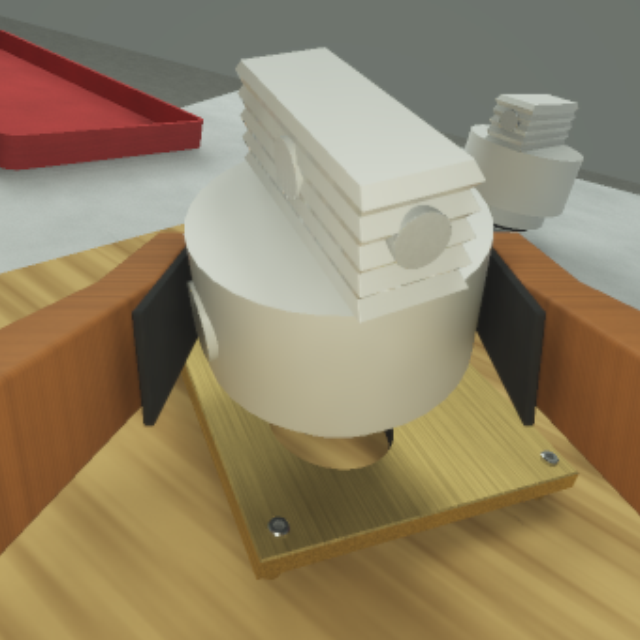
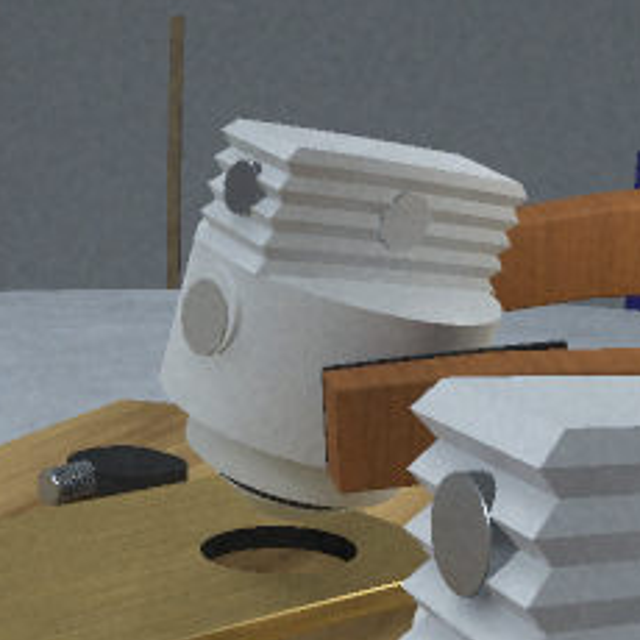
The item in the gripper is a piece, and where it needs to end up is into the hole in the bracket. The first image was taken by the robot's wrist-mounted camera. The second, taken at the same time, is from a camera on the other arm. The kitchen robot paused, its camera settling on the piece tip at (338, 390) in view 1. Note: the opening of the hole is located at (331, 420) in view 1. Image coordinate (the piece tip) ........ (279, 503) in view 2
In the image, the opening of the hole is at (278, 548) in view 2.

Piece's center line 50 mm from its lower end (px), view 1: (338, 216)
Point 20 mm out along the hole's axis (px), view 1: (348, 353)
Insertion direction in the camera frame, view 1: [-0.20, 0.89, 0.40]
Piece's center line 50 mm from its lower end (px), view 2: (350, 268)
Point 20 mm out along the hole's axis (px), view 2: (280, 451)
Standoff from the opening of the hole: 9 mm
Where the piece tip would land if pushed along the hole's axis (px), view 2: (279, 548)
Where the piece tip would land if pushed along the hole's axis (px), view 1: (331, 420)
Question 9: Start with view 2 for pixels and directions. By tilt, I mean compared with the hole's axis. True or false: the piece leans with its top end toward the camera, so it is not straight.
True
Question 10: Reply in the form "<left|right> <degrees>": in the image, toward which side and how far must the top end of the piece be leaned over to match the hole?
left 14
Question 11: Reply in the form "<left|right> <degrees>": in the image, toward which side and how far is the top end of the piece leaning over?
right 14
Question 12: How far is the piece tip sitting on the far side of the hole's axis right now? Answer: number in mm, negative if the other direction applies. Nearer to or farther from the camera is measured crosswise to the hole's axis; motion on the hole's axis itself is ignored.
0
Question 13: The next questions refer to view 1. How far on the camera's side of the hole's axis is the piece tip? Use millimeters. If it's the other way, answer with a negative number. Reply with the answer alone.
0
